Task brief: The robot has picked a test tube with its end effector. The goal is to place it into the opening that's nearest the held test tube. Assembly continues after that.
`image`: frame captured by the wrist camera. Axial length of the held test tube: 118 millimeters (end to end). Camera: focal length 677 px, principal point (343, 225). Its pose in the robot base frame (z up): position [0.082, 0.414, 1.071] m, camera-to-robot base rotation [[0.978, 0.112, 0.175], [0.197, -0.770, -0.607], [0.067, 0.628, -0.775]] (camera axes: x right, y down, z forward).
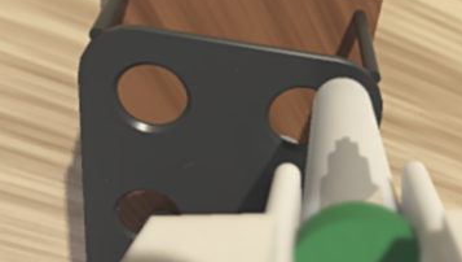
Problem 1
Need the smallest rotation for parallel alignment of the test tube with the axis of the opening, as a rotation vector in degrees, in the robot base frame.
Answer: [16, 6, 0]

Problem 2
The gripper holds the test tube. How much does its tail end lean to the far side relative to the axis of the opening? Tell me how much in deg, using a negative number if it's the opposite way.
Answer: -17

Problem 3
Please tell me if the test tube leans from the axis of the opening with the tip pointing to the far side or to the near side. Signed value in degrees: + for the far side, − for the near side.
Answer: 17

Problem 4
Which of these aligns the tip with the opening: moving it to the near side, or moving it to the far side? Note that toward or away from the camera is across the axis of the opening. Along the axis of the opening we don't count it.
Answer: Far side

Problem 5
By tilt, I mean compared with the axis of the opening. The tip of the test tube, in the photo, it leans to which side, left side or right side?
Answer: right

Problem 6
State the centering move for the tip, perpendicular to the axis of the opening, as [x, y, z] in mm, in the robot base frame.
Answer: [-9.8, -12.3, 0.0]

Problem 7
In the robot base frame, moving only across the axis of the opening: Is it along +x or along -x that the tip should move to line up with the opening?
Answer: -x

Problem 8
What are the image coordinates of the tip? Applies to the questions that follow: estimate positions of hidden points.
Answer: (341, 106)

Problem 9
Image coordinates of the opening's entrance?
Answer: (301, 119)

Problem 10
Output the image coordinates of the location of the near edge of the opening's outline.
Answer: (298, 90)

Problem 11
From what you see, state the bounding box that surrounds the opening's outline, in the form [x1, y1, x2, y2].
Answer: [268, 90, 334, 147]

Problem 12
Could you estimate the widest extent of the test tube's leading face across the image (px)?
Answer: 52 px

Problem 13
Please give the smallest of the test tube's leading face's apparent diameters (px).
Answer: 51 px

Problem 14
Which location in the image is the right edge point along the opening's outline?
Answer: (334, 117)

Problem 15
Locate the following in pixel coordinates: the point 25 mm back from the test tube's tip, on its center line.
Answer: (343, 126)

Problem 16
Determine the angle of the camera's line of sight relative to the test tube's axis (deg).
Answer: 12 degrees

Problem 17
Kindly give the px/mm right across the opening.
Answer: 3.2

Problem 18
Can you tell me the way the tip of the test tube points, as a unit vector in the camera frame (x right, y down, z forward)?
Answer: [-0.02, -0.37, 0.93]

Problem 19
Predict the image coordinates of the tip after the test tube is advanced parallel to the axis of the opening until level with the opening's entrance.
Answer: (339, 89)

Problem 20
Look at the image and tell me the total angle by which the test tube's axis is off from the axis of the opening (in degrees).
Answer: 17 degrees
